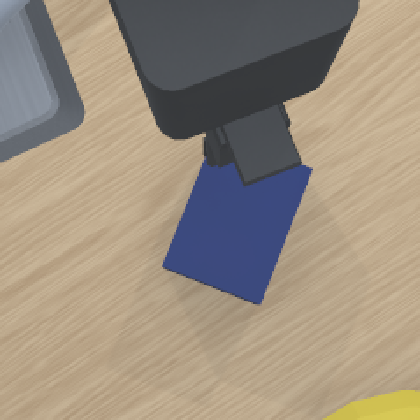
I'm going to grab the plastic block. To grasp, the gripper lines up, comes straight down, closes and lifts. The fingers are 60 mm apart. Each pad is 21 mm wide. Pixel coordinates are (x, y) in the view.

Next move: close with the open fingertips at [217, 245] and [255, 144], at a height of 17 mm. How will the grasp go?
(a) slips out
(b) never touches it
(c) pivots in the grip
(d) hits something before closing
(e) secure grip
d
